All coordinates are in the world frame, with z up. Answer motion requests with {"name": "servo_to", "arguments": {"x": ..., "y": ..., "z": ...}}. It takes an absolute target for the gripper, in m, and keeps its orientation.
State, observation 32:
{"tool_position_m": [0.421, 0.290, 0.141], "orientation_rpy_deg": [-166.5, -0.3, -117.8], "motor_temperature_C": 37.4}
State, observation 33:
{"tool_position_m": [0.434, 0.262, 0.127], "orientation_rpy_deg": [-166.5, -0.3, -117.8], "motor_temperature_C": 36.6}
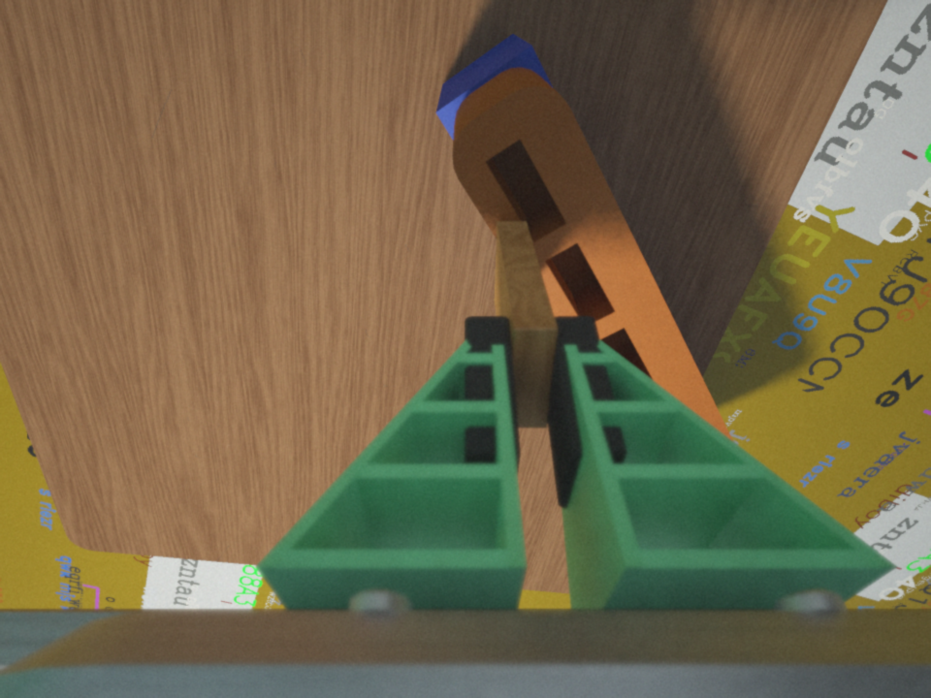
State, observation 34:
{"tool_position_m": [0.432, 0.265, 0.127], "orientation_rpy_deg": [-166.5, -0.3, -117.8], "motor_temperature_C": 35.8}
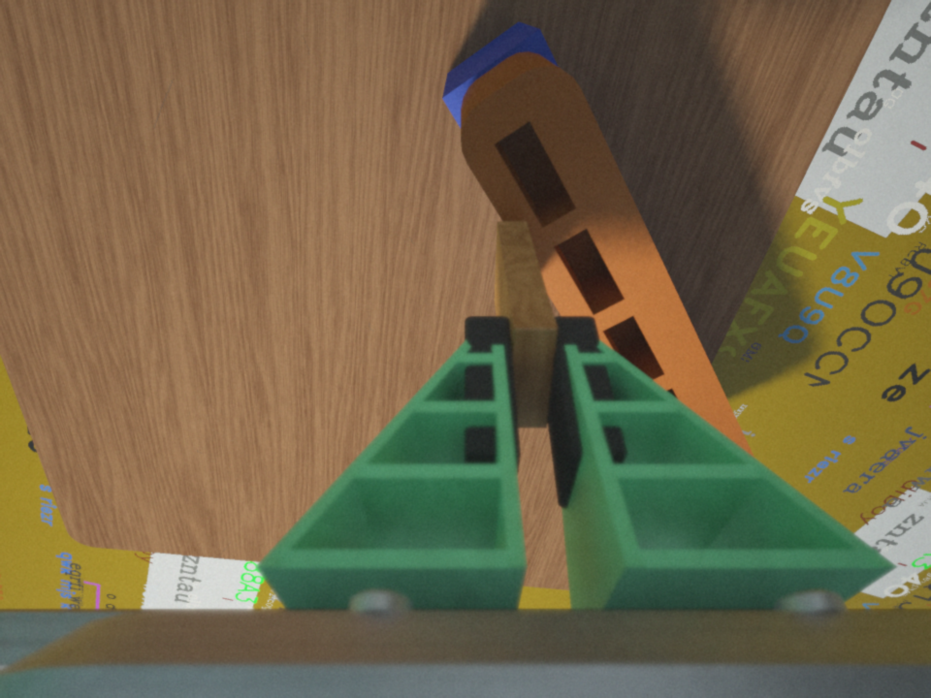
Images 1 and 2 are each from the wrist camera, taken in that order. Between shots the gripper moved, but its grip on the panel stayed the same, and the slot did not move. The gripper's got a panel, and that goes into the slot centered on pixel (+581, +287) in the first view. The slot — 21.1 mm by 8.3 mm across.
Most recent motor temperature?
35.8 C

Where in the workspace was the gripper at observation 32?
[0.421, 0.290, 0.141]
